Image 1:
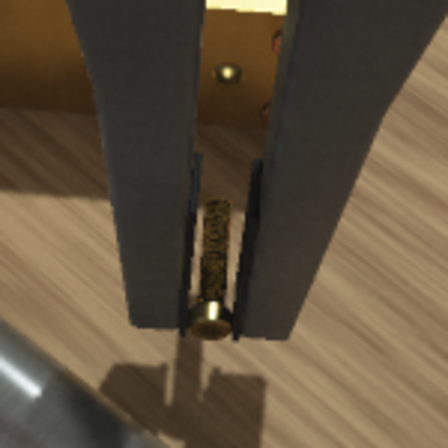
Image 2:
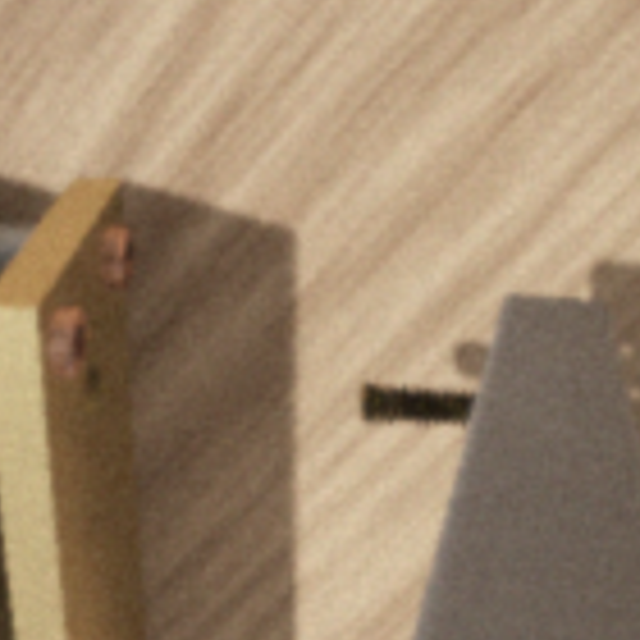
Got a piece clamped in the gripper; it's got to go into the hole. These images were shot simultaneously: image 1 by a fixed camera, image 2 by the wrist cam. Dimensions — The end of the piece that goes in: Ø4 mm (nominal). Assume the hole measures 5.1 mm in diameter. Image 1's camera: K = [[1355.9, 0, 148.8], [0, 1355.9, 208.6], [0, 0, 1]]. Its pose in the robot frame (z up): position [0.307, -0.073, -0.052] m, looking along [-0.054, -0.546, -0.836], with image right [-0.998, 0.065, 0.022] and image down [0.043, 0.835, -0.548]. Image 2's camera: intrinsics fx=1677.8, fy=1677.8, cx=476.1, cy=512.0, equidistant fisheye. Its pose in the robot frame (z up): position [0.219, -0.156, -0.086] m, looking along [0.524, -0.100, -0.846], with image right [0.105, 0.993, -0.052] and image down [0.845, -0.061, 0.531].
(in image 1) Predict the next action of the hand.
It's lined up and straight, so push it straight in.
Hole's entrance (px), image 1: [228, 74]
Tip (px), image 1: [218, 203]
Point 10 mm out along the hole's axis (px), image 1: [224, 126]
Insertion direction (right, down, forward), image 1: [0.09, -0.83, 0.55]
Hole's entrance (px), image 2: [93, 381]
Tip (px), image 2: [360, 402]
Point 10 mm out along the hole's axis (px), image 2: [201, 388]
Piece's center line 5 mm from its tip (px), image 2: [417, 405]
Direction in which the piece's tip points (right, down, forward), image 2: [-1.00, -0.06, 0.01]
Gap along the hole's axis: 24.2 mm
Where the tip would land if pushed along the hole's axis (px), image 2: [91, 384]
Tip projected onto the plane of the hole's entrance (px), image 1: [228, 72]
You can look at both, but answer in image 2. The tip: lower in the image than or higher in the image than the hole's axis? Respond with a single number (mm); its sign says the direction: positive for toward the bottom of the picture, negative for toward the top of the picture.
0.2
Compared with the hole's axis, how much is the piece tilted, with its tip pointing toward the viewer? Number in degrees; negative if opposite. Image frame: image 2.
0.3
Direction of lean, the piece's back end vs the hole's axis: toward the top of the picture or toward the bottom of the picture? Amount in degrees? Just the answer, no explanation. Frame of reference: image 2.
Up, 0.6°
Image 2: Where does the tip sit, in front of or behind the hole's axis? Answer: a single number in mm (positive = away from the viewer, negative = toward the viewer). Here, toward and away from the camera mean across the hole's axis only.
-0.3
